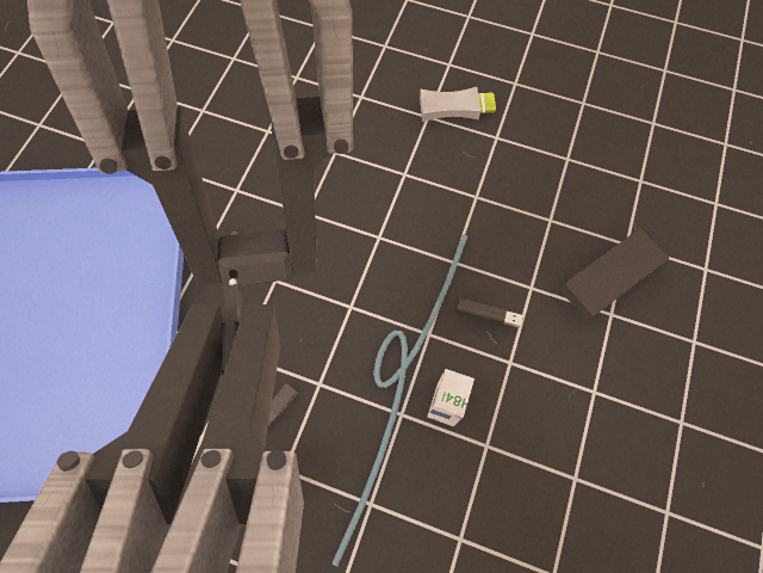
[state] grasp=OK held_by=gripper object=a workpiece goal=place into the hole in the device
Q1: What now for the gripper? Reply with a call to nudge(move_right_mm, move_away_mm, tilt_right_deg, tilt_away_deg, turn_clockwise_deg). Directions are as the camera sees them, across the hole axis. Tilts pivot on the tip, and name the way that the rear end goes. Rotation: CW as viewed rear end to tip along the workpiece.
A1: nudge(0.0, -0.1, 0, 0, 0)
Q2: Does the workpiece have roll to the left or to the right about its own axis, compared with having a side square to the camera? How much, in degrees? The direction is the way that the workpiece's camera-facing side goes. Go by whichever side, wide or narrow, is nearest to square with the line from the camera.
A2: Unclear from this view: somewhere between 21° left and 13° right. A closer look or another angle would help.
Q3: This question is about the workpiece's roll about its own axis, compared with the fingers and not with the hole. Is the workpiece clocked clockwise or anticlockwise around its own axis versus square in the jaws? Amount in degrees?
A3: Hard to tell from this view: somewhere between 27° clockwise and 7° anticlockwise. A closer look or another angle would help.
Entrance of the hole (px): (233, 274)
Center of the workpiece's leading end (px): (233, 282)
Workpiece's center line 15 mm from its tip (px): (232, 311)
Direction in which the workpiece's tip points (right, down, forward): [-0.18, -0.67, 0.72]
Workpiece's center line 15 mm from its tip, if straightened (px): (232, 311)
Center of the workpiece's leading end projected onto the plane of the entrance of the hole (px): (233, 274)
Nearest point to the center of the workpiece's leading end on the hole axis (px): (233, 282)
